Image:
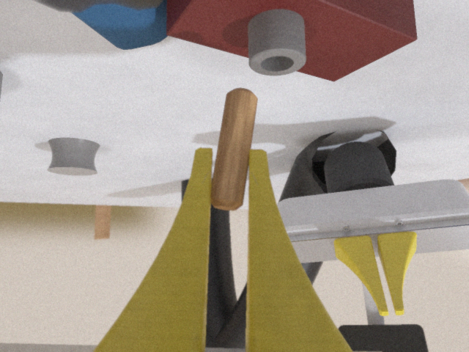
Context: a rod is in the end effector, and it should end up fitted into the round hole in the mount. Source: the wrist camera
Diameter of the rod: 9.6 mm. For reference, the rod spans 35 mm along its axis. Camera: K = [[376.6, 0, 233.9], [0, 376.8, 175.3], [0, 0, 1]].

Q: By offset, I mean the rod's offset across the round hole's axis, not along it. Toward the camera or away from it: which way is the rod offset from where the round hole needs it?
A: Toward
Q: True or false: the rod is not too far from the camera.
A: True
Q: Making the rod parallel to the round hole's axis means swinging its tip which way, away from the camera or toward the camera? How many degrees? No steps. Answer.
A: Toward, 4.9°
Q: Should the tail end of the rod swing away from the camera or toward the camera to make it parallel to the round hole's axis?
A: Away
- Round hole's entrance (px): (277, 64)
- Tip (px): (242, 92)
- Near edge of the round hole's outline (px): (277, 56)
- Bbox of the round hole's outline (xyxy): [260, 56, 293, 71]
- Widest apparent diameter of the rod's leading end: 21 px
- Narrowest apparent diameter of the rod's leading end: 10 px
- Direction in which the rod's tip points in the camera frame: [0.14, -0.96, 0.24]
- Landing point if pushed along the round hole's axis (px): (242, 61)
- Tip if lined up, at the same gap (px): (278, 94)
